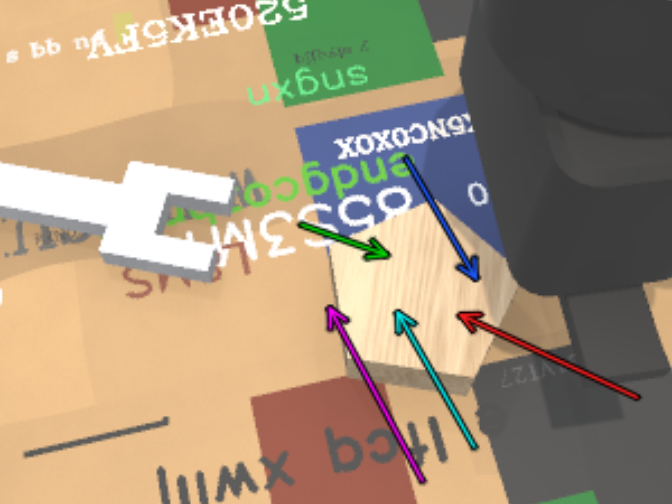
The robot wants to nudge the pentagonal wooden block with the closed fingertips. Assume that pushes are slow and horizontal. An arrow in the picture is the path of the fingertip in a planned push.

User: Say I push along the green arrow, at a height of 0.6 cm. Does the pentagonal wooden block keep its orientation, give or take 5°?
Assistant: No.

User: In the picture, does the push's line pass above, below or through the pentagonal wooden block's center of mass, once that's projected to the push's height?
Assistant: Above it

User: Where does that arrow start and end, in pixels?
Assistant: From [301, 224] to [386, 254]
